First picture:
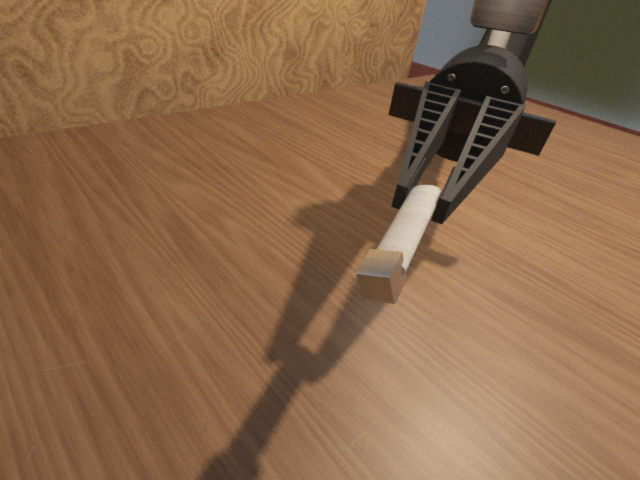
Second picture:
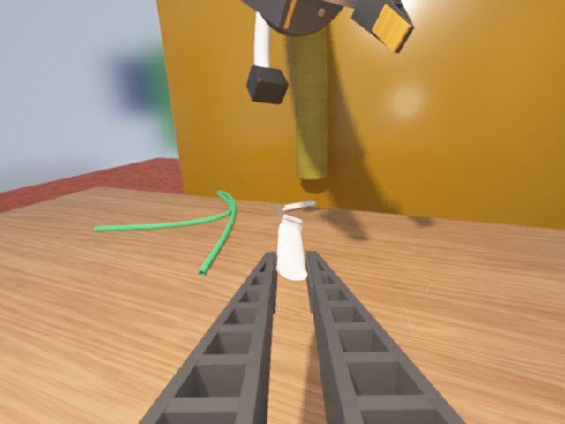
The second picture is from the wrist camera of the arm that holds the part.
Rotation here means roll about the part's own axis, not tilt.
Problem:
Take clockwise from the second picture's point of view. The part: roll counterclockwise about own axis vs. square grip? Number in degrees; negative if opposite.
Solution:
-21

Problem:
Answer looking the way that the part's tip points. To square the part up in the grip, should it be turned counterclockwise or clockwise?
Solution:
counterclockwise

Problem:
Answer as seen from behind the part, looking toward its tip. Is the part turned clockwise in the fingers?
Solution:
yes

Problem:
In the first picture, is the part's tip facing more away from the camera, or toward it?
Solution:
toward

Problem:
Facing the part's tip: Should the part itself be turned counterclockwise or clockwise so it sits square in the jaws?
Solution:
clockwise
